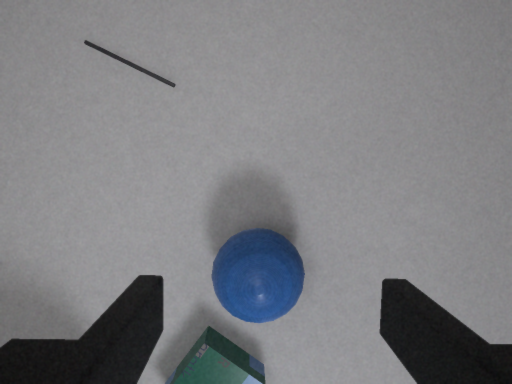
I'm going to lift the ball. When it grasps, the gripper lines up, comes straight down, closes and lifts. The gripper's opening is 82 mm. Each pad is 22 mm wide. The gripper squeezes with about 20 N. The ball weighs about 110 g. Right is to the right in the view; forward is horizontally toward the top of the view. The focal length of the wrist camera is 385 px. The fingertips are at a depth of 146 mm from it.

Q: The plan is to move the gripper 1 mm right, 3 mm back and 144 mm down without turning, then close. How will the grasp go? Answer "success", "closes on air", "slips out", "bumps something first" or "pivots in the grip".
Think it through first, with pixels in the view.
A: Open fingertips: [208, 234] and [317, 236]
Their height above the table: 41 mm
Way in: clear.
The fingers overlap it by 24 mm from their tips.
They meet a corner or a slope.
That's too steep for friction to hold.
Answer: slips out
